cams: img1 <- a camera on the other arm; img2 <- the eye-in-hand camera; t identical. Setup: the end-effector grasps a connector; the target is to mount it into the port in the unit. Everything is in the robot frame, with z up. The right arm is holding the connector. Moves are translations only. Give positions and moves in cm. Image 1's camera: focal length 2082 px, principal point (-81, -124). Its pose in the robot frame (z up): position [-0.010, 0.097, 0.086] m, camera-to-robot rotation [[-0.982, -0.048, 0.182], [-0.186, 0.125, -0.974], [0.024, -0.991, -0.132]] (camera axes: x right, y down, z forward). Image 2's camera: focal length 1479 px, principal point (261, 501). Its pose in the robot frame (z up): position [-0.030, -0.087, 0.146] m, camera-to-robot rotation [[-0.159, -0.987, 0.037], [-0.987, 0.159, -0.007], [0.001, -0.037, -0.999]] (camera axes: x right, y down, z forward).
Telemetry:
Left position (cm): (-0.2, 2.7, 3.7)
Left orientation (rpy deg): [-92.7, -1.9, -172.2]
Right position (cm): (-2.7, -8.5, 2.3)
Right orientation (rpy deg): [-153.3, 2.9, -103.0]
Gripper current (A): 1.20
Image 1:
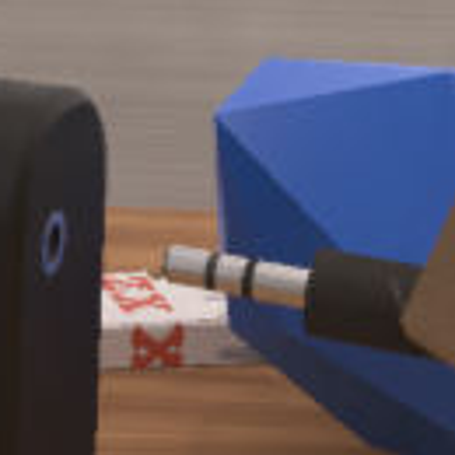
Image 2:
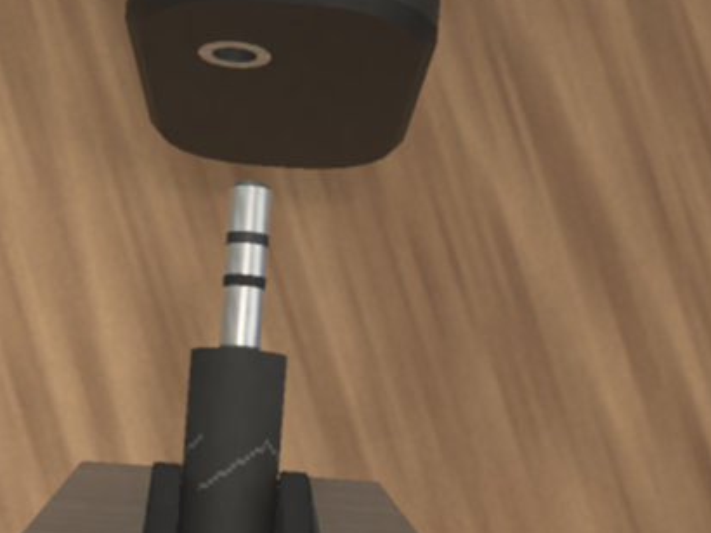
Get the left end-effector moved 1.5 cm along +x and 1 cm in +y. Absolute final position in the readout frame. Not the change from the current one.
(1.3, 3.7, 3.7)
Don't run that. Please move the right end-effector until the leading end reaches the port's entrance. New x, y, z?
(-1.6, -8.5, 2.4)
